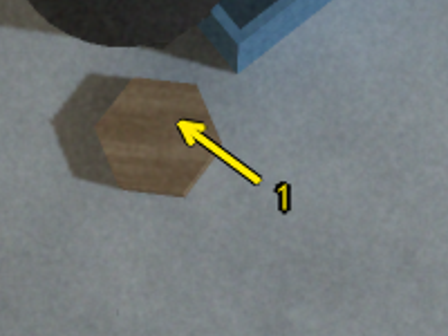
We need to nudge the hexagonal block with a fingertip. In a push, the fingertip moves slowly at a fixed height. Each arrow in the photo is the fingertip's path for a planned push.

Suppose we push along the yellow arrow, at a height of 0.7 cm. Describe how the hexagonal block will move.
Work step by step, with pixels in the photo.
The push goes from [257, 180] to [182, 124].
In the photo, it goes mostly left.
The center of mass is at [159, 138].
The push's line passes above the center of mass.
Pushing left, above the center of mass, turns it counterclockwise.
Answer: It slides, and turns counterclockwise by about 30° (seen from above).
